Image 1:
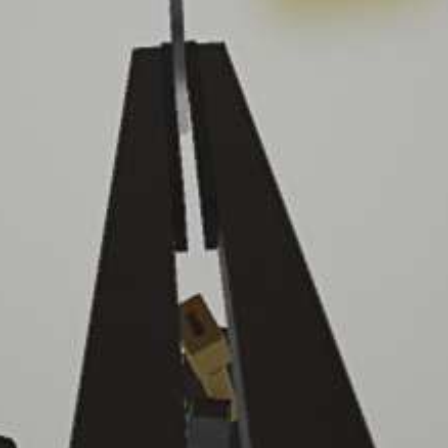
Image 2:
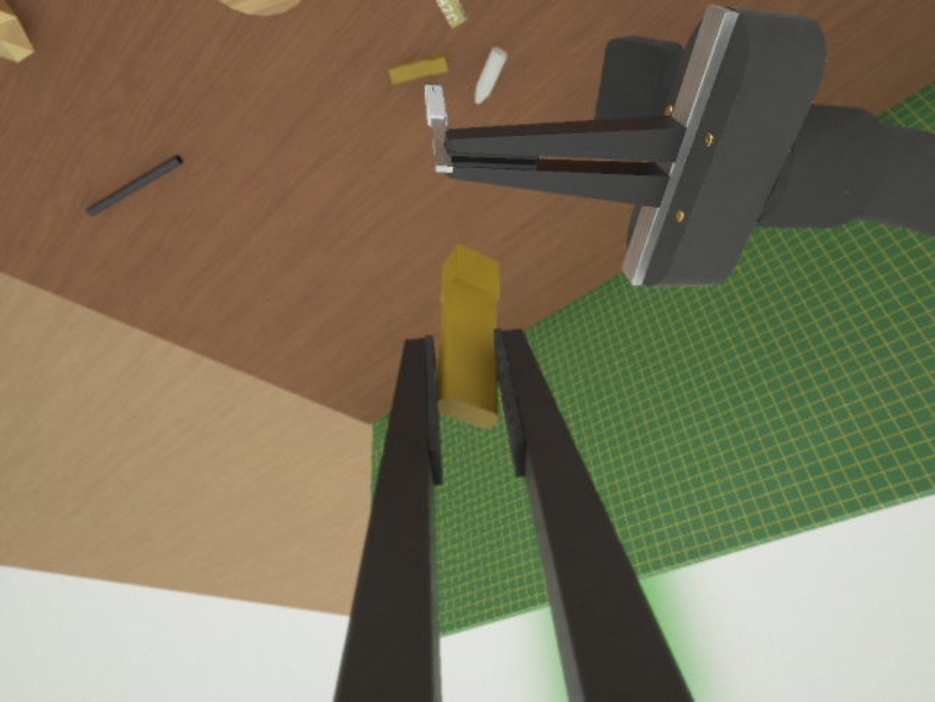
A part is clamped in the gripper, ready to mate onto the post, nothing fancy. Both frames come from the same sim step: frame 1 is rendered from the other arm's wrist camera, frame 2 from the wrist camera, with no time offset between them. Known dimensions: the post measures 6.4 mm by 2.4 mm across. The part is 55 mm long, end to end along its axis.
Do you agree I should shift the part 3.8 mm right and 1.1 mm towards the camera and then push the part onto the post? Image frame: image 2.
No. That move goes the wrong way. Swing the part's rear end 7 degrees right and 6 degrees towards the camera, pivoting on its leading end. Roll it 22 degrees counterclockwise, as seen from its rear end. Move the part 3.8 mm left and 1.1 mm towards the camera. Then guide it straight on.
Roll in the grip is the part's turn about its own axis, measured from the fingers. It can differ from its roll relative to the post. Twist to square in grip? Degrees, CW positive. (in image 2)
-32°
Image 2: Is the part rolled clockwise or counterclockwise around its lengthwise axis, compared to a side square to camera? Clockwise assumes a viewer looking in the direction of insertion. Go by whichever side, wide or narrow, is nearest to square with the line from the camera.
clockwise
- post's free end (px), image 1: (182, 122)
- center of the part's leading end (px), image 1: (194, 323)
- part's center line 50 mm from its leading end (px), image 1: (219, 392)
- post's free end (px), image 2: (444, 169)
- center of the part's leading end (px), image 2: (470, 264)
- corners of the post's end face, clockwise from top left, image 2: (436, 165), (452, 166), (452, 172), (436, 171)
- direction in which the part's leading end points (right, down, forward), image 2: [0.02, -0.72, 0.69]
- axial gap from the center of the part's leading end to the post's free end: 70.4 mm
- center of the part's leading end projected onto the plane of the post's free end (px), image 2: (454, 170)
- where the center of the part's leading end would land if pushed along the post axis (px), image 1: (184, 136)
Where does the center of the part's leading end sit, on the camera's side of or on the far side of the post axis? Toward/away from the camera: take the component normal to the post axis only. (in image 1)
camera's side
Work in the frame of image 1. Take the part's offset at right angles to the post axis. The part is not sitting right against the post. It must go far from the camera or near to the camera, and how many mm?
Far from the camera, by 3.9 mm.
